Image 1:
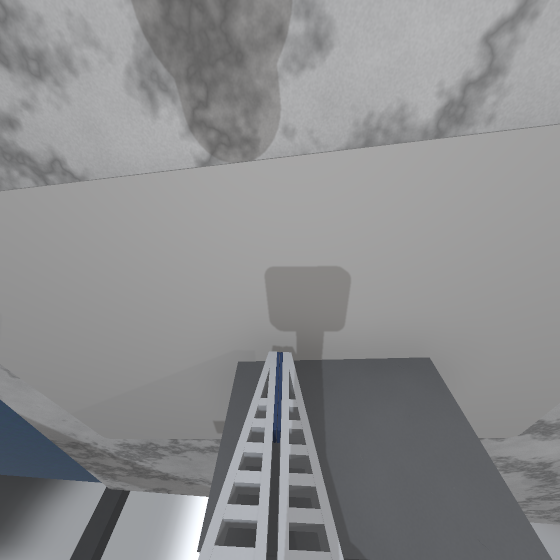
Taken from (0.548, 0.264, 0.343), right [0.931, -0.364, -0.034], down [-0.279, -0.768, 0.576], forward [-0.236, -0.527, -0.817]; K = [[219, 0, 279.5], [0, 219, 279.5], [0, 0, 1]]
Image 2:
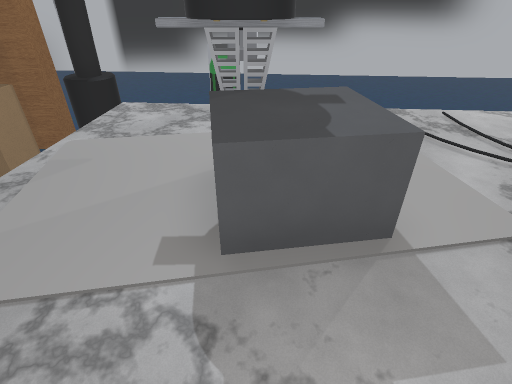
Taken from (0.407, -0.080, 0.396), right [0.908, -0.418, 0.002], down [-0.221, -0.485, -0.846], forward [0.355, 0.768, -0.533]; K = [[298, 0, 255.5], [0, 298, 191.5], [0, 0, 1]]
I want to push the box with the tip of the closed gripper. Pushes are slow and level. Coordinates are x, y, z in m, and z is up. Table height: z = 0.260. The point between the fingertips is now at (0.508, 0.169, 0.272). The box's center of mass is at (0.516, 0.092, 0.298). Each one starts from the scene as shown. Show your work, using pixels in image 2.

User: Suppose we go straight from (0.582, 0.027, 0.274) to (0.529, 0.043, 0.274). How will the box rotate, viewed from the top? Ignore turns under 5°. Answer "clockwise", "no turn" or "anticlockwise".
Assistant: Center of mass: (293, 158)
Path: (418, 209) to (343, 215)
Looking along the push, its line passes 0.043 m left of the center of mass.
Pushing on the left turns it clockwise.
Answer: clockwise

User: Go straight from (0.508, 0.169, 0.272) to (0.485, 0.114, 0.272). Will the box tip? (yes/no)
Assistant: Center of mass: (293, 158)
Path: (243, 153) to (243, 184)
The push is 0.012 m up, and the edge of the base is 0.055 m past the center of mass.
Tipping takes table friction over about 4.6, and most tables have less.
Answer: no

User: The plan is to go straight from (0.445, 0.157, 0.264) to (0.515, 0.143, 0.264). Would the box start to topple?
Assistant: Center of mass: (293, 158)
Path: (183, 178) to (261, 169)
The push is 0.004 m up, and the edge of the base is 0.065 m past the center of mass.
Tipping takes table friction over about 16.2, and most tables have less.
Answer: No.
